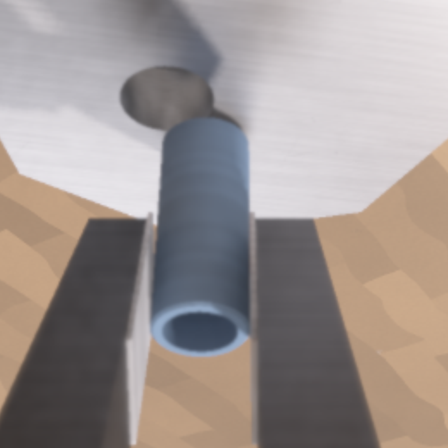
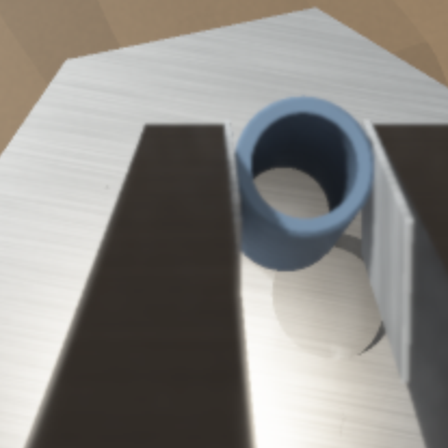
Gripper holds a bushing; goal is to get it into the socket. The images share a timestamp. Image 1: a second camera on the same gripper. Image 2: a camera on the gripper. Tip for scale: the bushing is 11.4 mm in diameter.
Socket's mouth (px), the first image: [166, 99]
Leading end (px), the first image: [205, 147]
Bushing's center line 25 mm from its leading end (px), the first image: [200, 312]
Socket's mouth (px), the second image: [334, 295]
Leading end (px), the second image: [284, 211]
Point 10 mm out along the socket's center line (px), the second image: [344, 285]
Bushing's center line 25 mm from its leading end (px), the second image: [302, 170]
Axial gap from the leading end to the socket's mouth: 1 mm
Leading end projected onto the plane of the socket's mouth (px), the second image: [283, 213]
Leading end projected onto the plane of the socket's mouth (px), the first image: [205, 140]

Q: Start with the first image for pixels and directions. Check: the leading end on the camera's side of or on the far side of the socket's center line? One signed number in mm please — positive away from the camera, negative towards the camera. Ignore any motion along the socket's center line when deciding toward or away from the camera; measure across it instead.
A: +7

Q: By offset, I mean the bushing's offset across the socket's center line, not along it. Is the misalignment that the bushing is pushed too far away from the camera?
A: Yes
